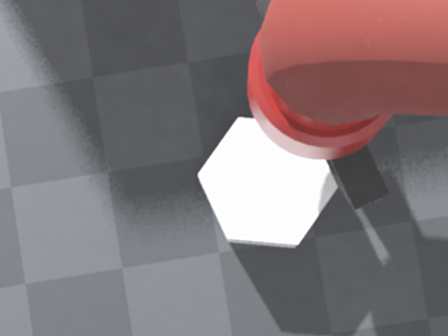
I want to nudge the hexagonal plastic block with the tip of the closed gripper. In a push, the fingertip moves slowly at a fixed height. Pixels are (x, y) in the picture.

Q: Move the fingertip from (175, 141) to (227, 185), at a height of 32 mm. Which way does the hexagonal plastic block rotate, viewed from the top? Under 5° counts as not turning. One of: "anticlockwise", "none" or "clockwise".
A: anticlockwise
